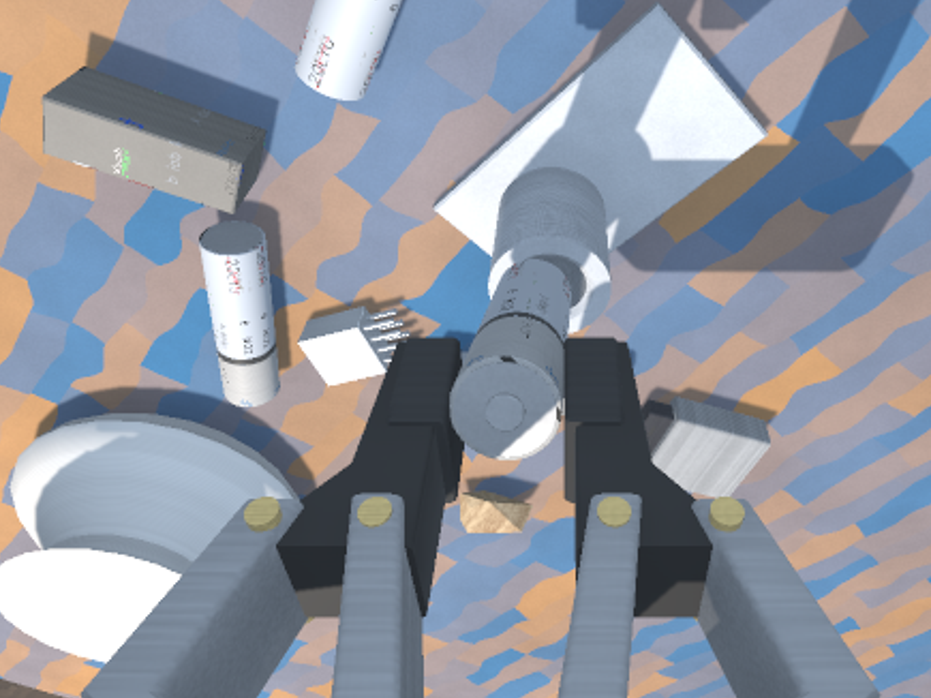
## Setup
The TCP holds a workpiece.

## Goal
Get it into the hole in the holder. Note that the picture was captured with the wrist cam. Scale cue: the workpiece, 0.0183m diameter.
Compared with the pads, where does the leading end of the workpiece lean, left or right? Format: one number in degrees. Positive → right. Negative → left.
+2
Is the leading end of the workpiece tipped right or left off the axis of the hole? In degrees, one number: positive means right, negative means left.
+3
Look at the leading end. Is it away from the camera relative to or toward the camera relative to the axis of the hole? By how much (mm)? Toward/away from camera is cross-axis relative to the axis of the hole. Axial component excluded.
Toward, 5.5 mm
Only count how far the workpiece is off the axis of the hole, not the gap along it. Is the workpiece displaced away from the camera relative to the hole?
No
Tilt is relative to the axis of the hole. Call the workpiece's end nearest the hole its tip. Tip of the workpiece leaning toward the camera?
No
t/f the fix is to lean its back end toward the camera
false
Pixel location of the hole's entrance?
(549, 289)
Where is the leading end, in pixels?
(534, 295)
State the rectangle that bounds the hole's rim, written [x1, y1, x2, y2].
[513, 260, 586, 317]
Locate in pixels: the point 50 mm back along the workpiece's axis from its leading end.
(514, 374)
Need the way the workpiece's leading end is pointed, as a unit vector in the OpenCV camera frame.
[0.03, -0.28, 0.96]
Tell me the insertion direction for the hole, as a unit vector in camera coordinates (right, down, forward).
[0.00, -0.61, 0.79]
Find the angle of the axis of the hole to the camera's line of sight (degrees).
38°
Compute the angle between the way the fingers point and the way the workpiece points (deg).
22°
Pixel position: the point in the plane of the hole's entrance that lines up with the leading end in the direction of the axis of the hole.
(535, 272)
